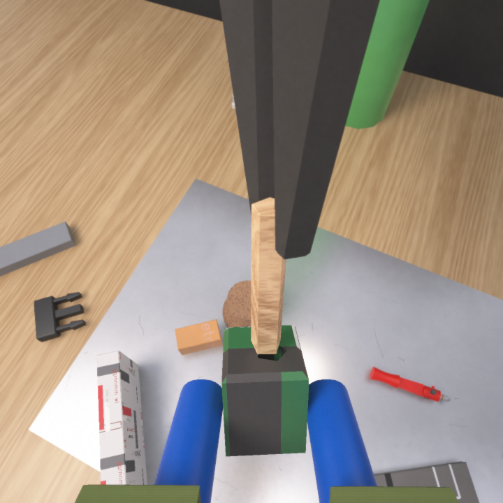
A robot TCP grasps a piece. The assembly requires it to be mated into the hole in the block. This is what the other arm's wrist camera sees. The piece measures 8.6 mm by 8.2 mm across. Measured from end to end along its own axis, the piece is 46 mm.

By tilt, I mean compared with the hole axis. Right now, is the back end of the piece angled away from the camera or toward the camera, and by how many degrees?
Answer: Toward the camera, 14 degrees
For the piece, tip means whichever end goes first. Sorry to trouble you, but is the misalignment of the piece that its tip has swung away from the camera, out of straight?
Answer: Yes
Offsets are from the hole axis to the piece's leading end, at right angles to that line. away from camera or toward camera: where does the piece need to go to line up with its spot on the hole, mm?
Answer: toward camera, 1.8 mm
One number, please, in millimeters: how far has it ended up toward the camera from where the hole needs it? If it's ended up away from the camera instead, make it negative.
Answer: -1.8 mm
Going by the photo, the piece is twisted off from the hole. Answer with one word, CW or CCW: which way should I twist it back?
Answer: CW
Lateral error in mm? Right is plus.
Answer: -1.3 mm
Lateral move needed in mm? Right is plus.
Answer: 1.3 mm
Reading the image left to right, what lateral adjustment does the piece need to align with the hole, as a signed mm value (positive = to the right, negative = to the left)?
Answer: +1.3 mm
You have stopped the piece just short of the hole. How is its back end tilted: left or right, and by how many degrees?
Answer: Right, 2°
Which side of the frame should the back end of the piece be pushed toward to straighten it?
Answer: Left
